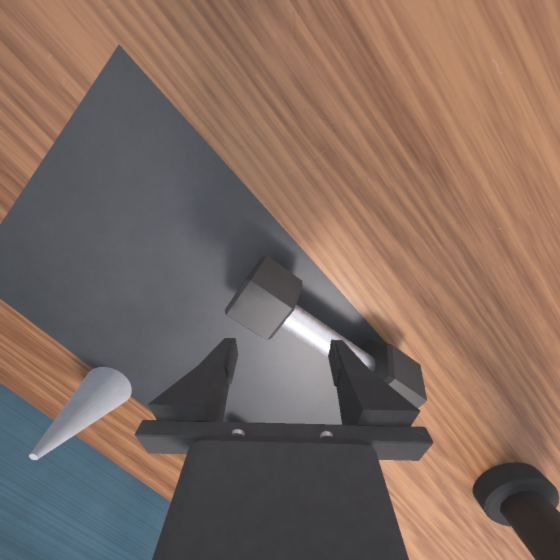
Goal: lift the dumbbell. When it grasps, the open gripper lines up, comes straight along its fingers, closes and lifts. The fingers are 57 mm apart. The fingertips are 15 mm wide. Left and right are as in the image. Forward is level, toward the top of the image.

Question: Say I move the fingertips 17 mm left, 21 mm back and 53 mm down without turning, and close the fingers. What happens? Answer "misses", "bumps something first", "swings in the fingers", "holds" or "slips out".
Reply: bumps something first

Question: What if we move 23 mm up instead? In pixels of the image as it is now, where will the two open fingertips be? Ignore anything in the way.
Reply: [227, 372] and [338, 374]

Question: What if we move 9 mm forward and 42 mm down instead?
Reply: [248, 305] and [319, 306]
